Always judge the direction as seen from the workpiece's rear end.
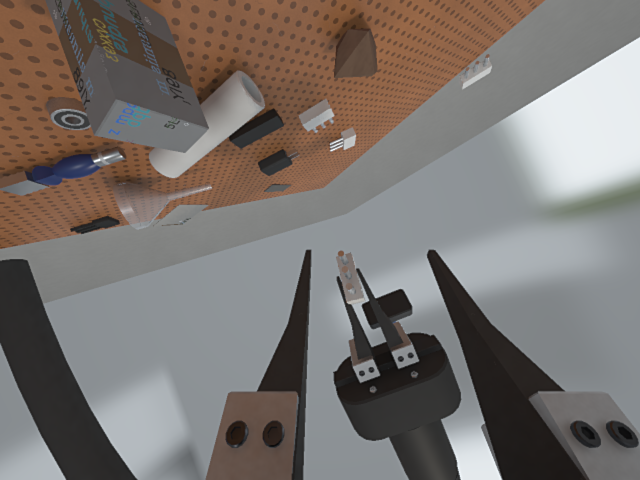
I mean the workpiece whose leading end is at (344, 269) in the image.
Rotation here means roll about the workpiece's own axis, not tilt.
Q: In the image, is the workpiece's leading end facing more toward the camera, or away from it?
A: toward
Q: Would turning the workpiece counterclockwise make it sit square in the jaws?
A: no
